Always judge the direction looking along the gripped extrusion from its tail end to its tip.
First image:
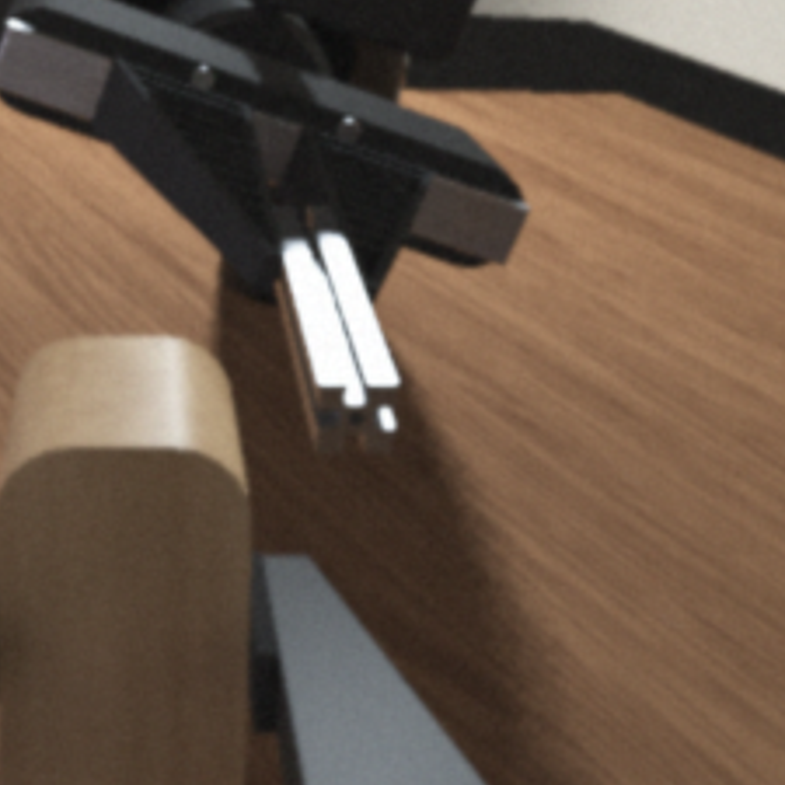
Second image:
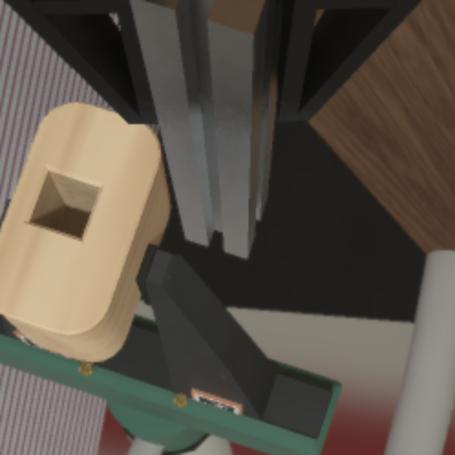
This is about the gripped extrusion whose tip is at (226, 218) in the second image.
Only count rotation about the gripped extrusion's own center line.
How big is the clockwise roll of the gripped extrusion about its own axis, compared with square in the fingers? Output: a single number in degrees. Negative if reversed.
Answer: 19
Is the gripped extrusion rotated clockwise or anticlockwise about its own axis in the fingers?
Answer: Clockwise
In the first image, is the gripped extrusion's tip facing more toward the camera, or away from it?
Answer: Toward
